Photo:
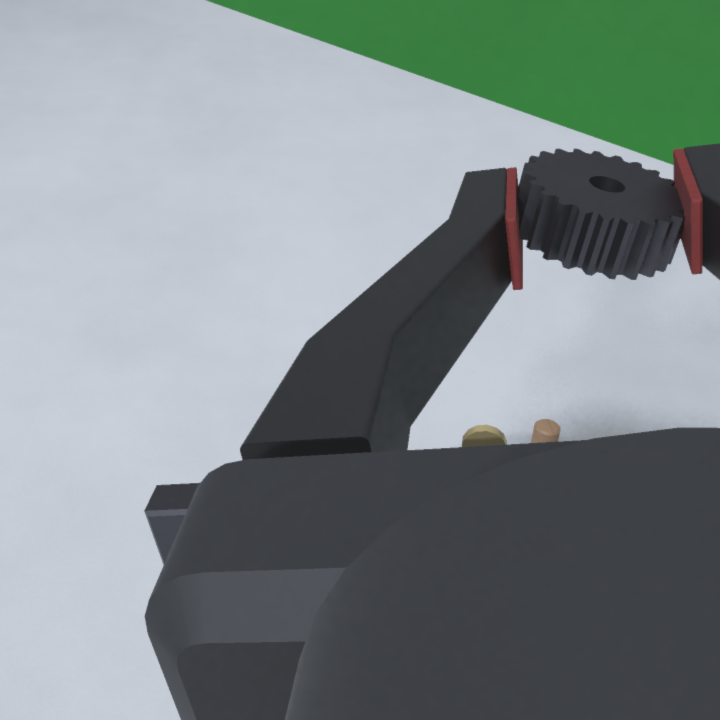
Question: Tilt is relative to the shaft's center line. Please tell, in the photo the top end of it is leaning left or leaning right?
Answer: right

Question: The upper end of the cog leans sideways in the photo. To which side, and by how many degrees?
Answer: Right, 5°
